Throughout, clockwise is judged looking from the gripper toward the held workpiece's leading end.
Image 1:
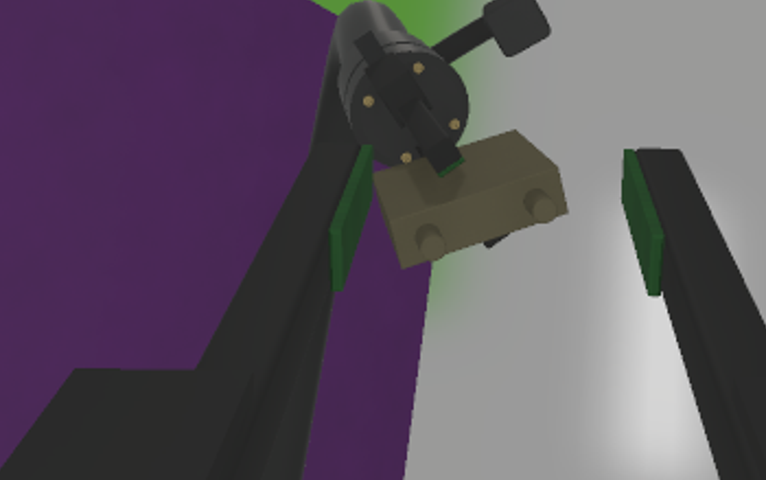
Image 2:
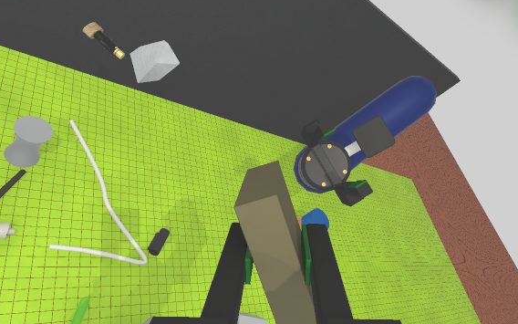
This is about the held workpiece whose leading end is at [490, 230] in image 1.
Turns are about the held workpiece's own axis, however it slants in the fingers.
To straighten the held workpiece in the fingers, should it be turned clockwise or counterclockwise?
Clockwise
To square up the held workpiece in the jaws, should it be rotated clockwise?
Yes
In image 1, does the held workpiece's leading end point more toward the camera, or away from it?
Toward
